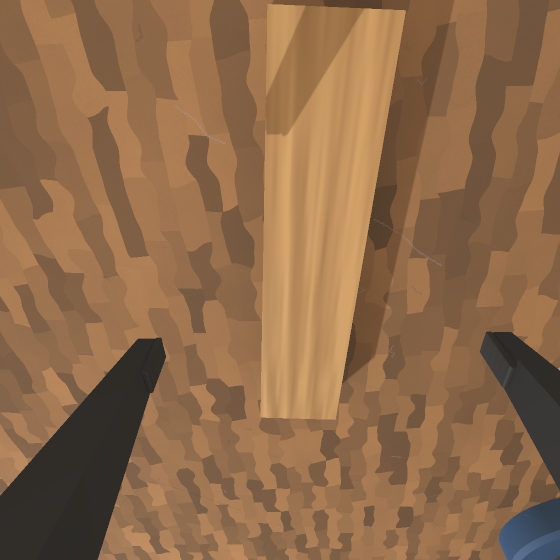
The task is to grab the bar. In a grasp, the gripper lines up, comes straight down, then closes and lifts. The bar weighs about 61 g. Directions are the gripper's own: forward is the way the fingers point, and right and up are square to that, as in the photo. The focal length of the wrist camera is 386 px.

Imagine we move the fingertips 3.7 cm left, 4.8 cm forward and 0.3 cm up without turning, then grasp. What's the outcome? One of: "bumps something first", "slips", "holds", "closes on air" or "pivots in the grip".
bumps something first

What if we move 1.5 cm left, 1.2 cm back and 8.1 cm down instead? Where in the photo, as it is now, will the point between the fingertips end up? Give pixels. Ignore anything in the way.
(279, 525)

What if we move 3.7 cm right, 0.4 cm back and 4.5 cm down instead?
(425, 448)

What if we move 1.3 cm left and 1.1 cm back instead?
(277, 371)

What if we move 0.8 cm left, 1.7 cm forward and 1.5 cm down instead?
(295, 344)
